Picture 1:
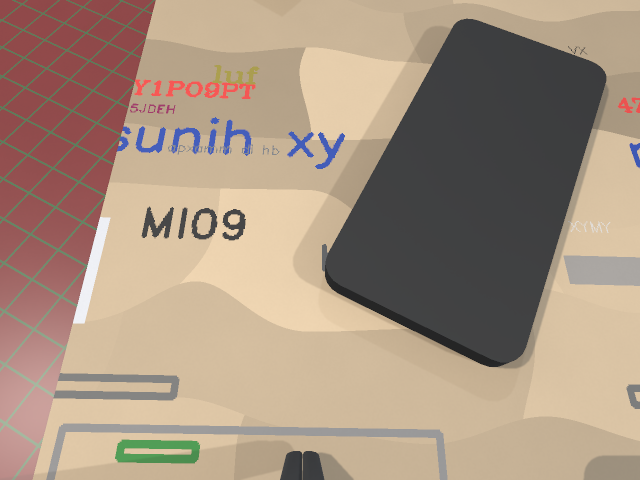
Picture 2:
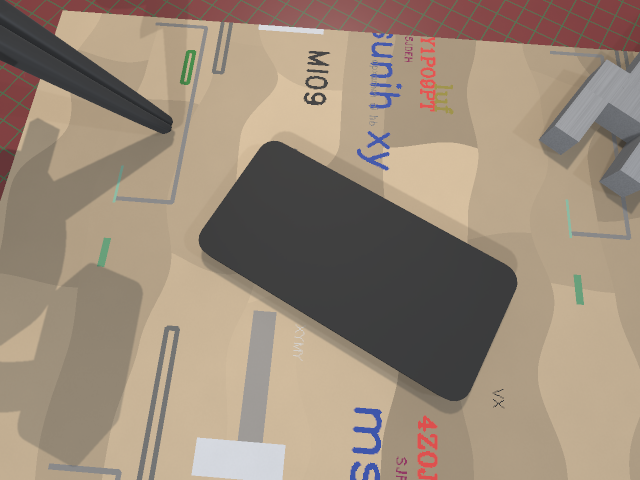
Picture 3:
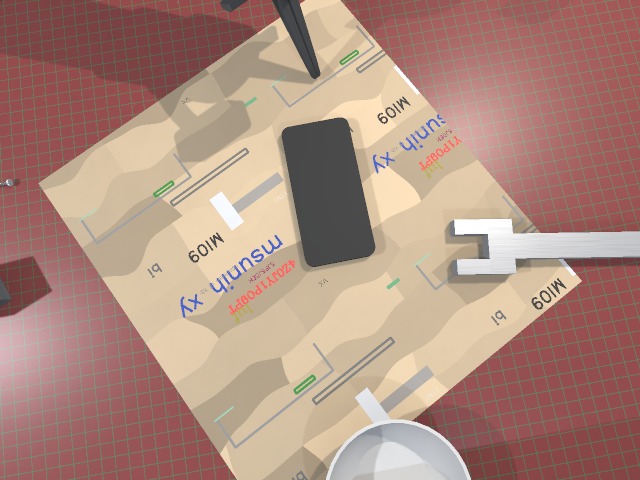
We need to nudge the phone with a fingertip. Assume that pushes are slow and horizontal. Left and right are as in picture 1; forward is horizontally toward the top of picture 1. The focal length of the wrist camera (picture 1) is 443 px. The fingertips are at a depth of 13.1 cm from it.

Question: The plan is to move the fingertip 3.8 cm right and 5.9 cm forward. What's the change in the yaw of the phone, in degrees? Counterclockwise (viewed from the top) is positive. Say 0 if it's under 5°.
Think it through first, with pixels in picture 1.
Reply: The push goes from [302, 459] to [411, 275].
In picture 1, it goes mostly up.
The center of mass is at [479, 163].
The push's line passes through the center of mass.
Pushing up, through the center of mass, slides it with almost no turn.
Answer: 0
